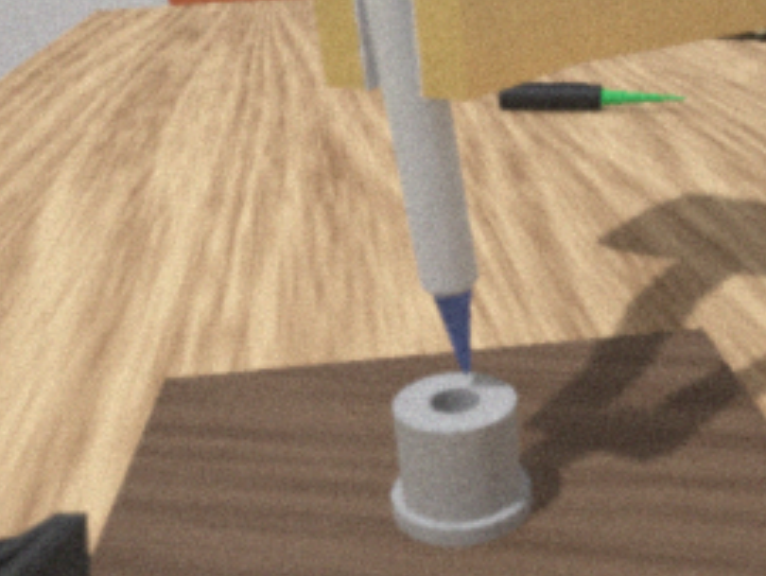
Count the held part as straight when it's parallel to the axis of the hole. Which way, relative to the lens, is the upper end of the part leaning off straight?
Toward the lens
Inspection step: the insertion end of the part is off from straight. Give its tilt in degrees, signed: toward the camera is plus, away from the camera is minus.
-3°
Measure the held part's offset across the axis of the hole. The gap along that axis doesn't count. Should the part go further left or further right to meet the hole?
left
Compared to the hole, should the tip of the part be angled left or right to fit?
Left.
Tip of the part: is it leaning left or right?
Right.
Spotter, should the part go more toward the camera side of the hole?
Yes
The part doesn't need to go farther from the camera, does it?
No, it doesn't.
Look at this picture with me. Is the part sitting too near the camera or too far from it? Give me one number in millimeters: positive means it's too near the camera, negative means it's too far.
-4.9 mm
